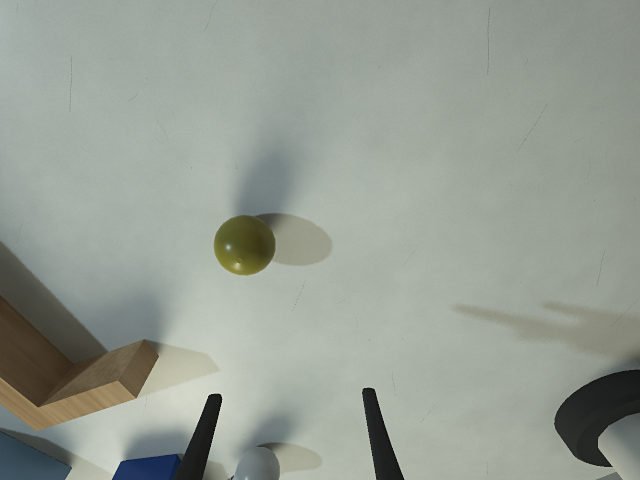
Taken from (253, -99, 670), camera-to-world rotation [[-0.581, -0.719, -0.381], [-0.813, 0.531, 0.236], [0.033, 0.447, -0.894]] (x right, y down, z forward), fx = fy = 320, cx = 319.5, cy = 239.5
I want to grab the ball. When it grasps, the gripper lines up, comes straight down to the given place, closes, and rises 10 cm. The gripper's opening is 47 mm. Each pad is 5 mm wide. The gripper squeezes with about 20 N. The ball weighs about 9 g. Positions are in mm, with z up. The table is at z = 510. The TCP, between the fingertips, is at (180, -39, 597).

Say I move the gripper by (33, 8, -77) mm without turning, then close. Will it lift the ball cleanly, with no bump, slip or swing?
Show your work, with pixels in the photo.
Open fingertips: (202, 237) and (293, 234)
Their height above the table: 11 mm
Way in: clear.
The fingers overlap it by 20 mm from their tips.
Width at the pads: 29 mm
Once gripped, the pads press on it head-on.
Weight: about 9 g
Center of mass: (245, 245), 3 mm horizontally from the middle of where it's gripped
The pads can hold that.
Answer: Yes.
